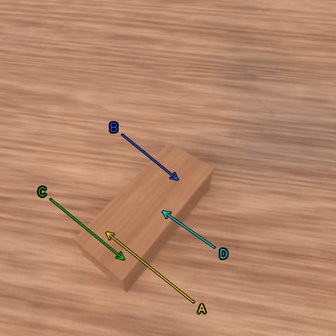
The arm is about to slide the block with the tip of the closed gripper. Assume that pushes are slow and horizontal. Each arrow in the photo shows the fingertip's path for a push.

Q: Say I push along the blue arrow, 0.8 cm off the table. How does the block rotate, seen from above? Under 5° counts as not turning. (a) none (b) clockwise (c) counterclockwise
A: b

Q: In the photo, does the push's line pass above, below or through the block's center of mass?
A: Above it

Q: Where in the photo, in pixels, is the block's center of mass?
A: (149, 211)

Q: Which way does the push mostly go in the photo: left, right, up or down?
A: right

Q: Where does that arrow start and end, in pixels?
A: From (122, 134) to (177, 179)
